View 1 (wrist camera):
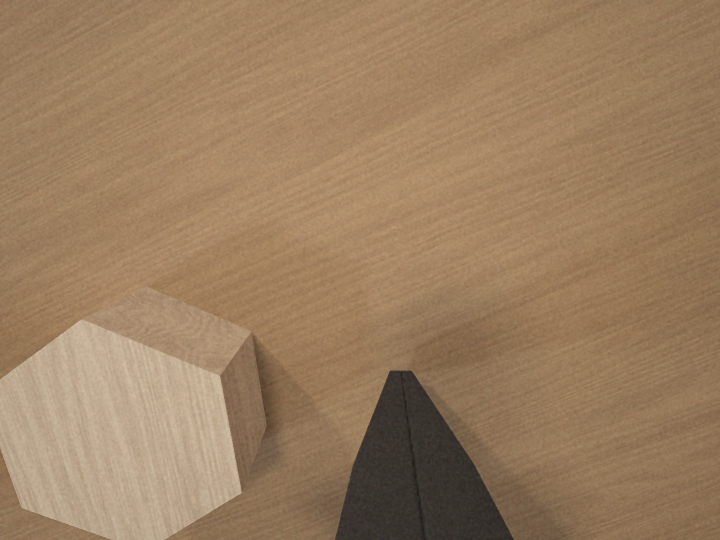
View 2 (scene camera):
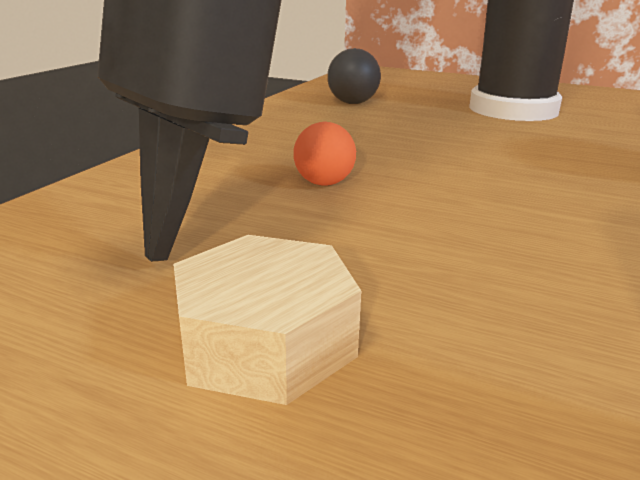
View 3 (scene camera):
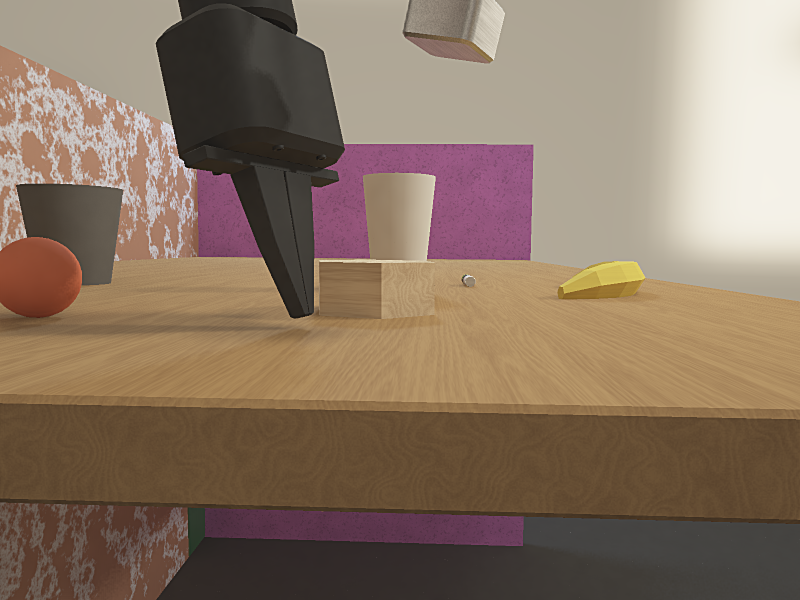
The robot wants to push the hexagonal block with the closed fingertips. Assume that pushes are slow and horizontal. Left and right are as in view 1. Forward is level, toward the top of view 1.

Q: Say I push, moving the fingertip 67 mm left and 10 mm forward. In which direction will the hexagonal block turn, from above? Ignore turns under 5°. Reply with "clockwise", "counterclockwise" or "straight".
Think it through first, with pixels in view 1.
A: The push goes from (399, 378) to (202, 352).
In view 1, it goes mostly left.
The center of mass is at (145, 412). Projected to the push's height, it's at (161, 395).
The push's line passes above the center of mass.
Pushing left, above the center of mass, turns it counterclockwise.
Answer: counterclockwise
